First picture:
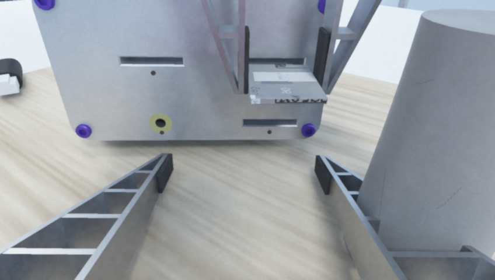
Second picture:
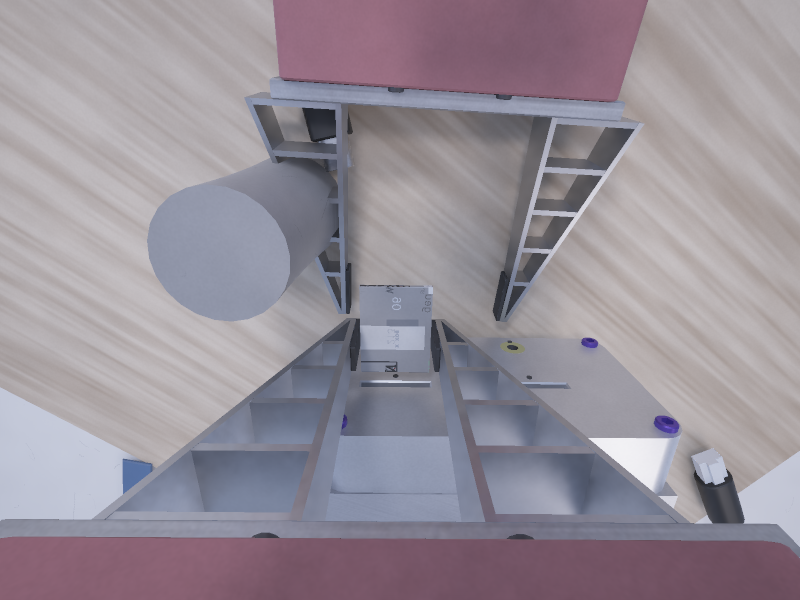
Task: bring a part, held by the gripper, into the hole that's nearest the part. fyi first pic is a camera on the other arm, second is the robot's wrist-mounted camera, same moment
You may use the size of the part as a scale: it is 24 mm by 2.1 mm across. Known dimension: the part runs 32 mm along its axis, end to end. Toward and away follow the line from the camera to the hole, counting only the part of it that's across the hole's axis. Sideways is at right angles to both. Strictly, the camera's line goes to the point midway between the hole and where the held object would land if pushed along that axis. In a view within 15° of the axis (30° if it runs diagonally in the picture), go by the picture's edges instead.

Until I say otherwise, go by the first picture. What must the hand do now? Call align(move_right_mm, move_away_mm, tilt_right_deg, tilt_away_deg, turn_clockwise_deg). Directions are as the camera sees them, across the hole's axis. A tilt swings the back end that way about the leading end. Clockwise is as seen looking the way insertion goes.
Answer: align(-0.1, -0.3, 0, 0, 0)
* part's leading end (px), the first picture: [276, 66]
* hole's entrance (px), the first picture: [274, 62]
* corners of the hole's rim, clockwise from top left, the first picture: [244, 58], [304, 58], [303, 65], [244, 65]
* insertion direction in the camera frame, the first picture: [-0.05, -0.53, 0.85]
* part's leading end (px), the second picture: [395, 370]
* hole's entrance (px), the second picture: [395, 383]
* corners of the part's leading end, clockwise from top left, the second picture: [361, 368], [428, 369], [429, 372], [361, 372]
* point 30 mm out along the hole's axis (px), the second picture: [396, 306]
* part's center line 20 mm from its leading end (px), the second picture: [395, 319]
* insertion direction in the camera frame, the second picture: [-0.01, 0.93, 0.37]
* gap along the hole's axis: 5.3 mm
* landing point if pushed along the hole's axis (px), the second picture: [395, 383]
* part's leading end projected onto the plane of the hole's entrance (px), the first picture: [274, 62]
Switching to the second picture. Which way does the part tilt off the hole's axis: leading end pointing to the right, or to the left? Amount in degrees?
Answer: 0°
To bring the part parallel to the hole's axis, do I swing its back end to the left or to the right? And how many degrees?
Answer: 0°
